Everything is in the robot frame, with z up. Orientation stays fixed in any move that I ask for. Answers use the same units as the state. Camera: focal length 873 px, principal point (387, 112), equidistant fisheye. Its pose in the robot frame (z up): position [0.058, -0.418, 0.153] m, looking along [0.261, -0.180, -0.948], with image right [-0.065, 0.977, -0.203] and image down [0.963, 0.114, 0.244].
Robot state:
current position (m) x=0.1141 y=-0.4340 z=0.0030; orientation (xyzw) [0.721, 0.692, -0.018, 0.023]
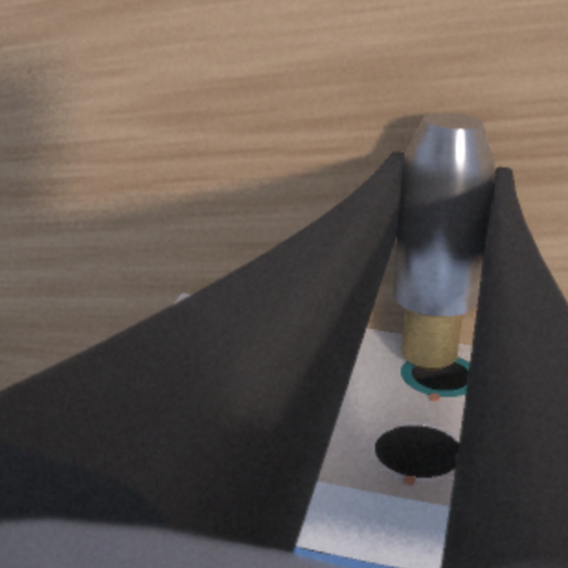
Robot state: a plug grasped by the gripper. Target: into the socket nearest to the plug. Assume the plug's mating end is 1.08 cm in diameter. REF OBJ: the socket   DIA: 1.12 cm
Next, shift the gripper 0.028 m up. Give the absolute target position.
x=0.1141 y=-0.4340 z=0.0310
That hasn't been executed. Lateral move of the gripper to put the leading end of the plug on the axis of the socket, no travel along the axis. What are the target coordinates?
x=0.1141 y=-0.4309 z=0.0072
